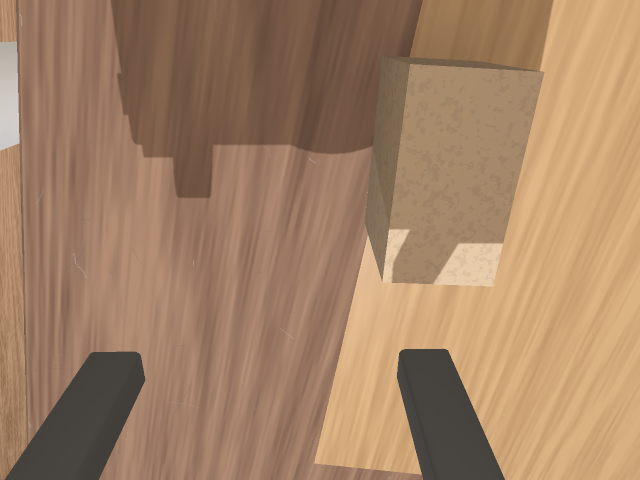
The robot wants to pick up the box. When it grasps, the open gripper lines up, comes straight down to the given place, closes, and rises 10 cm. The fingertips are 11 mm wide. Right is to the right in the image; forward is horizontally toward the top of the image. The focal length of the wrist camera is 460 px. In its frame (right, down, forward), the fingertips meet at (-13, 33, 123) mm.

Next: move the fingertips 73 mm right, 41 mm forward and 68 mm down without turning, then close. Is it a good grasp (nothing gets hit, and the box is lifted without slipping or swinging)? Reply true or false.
false

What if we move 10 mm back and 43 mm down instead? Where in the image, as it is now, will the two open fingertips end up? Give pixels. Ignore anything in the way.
(188, 306) and (373, 305)

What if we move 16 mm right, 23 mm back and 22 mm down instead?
(227, 372) and (429, 370)
